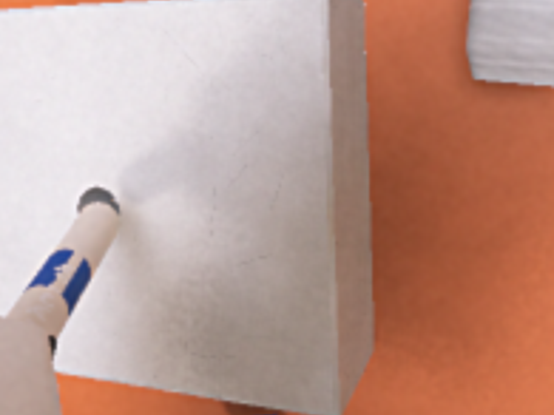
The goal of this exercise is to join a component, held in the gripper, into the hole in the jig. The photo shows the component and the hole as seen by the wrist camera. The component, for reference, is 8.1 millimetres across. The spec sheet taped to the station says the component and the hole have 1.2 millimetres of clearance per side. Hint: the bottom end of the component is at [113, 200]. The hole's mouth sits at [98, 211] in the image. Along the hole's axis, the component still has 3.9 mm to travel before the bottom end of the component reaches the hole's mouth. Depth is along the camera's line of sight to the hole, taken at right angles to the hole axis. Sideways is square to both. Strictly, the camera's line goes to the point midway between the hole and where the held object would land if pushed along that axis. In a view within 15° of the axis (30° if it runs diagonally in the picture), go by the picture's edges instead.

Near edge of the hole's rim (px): [118, 203]
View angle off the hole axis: 32°
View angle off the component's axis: 26°
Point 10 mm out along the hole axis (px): [73, 221]
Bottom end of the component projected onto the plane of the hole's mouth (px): [122, 197]
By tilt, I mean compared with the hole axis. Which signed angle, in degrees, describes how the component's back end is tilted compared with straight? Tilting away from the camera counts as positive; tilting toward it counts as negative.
-10°
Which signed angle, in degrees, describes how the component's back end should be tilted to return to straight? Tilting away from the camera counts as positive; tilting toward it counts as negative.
+10°
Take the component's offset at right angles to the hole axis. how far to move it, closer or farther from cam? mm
farther, 6.8 mm
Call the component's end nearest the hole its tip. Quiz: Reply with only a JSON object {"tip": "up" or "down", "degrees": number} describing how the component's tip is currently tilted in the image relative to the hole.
{"tip": "up", "degrees": 15}
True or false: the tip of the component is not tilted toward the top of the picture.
False
